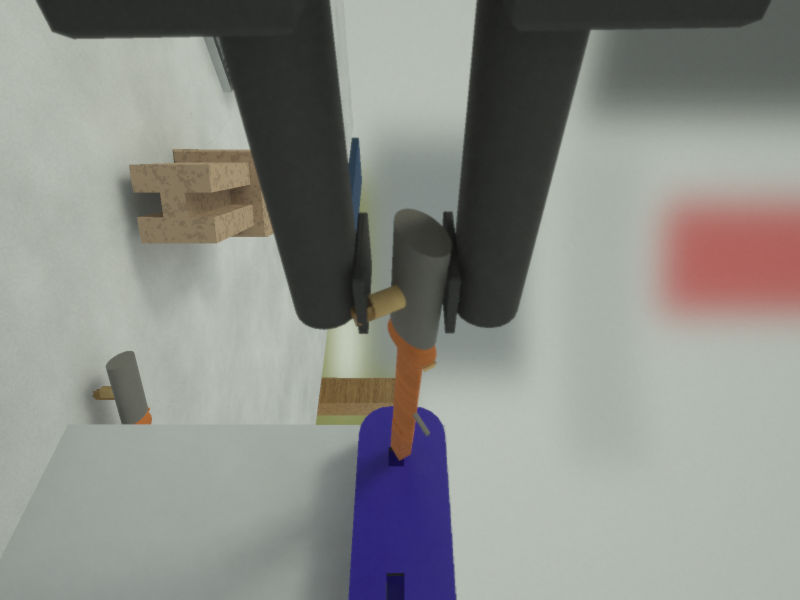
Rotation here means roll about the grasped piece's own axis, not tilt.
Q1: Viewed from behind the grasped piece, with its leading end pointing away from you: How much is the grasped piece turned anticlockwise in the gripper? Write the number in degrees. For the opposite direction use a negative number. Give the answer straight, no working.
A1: 29.8

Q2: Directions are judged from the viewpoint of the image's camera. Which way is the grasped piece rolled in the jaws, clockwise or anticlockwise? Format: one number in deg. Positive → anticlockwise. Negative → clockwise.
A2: 29.8

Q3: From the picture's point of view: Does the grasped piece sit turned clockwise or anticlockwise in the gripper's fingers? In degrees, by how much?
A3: 29.8° anticlockwise
